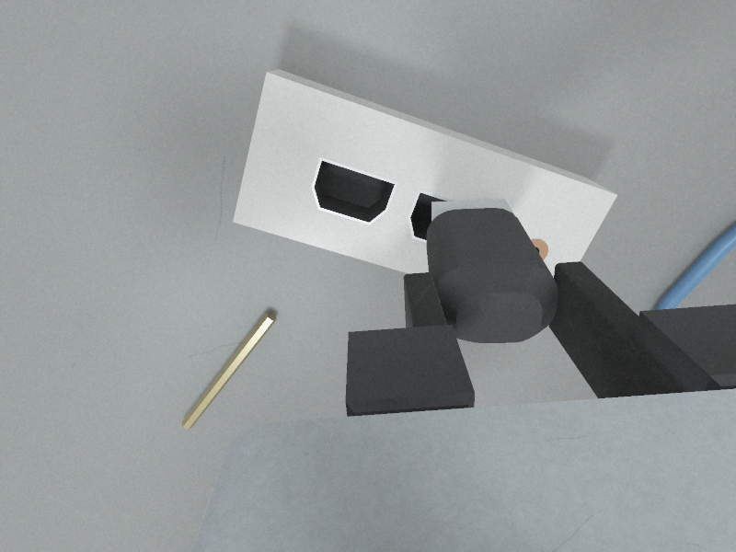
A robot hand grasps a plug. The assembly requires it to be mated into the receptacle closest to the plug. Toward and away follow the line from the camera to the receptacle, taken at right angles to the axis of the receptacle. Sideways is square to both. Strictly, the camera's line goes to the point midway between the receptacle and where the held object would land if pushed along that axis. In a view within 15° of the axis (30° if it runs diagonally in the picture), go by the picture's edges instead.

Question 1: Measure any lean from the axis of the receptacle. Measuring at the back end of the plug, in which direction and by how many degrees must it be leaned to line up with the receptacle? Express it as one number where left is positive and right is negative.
-6°
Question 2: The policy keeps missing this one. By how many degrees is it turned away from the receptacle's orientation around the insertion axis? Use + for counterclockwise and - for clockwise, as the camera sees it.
22°
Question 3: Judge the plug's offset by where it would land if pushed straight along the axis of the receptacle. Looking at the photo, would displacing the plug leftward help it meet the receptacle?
Yes
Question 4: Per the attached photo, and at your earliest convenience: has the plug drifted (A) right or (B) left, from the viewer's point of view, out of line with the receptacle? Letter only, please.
A
